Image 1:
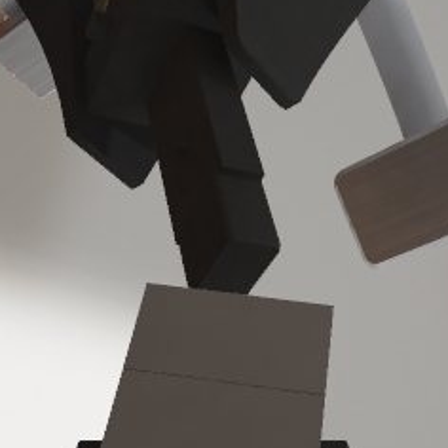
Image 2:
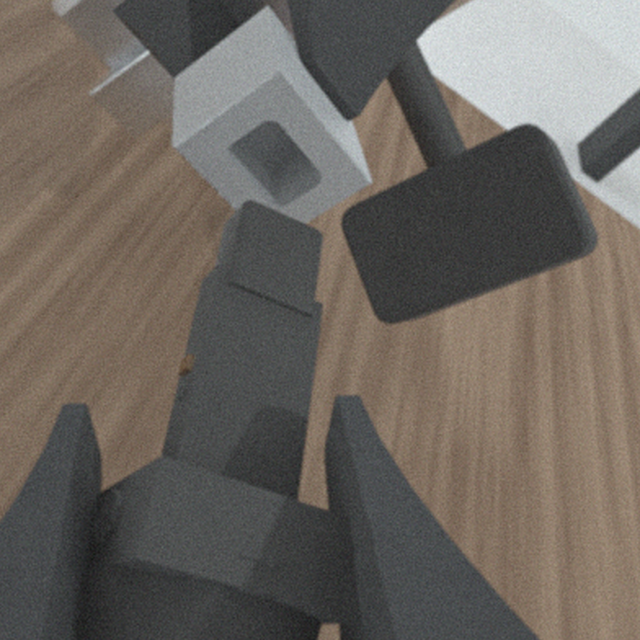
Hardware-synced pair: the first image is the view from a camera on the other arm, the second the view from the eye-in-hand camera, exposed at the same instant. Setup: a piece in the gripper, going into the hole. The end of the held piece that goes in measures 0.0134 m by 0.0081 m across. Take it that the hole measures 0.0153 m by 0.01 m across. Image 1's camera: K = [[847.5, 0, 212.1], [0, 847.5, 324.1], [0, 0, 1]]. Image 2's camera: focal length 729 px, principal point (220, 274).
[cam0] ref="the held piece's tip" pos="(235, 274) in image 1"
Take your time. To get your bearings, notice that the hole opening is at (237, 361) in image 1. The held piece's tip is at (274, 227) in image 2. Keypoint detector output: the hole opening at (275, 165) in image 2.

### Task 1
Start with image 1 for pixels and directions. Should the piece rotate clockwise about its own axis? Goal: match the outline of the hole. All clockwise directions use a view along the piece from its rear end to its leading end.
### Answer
yes
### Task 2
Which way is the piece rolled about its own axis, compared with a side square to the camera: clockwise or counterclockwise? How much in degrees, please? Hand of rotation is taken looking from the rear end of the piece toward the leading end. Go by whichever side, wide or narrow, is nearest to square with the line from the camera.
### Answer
counterclockwise, 35 degrees
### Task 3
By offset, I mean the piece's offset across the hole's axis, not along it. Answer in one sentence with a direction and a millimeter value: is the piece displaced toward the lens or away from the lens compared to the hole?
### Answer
It is displaced 1 mm toward the lens.
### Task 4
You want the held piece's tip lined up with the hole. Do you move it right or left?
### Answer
right
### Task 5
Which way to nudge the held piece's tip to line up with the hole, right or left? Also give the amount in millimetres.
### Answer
right, 2 mm
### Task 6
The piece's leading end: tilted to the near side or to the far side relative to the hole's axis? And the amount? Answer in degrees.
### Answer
far side, 3 degrees
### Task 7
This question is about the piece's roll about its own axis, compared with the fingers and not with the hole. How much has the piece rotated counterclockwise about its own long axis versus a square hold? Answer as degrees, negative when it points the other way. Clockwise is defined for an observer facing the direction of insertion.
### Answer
-25
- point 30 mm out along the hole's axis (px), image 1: (266, 197)
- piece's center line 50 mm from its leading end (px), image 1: (174, 36)
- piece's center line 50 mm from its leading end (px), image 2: (210, 580)
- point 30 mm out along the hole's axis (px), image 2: (295, 291)
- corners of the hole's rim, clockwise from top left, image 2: (221, 151), (272, 115), (326, 180), (277, 211)
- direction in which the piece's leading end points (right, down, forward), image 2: [0.18, -0.83, 0.52]
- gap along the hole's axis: 14 mm
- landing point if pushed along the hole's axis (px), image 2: (266, 176)
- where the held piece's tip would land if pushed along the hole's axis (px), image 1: (219, 355)
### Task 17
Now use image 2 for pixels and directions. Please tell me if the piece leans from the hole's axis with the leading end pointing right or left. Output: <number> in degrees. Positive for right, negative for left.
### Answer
15
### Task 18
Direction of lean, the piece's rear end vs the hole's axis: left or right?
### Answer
left
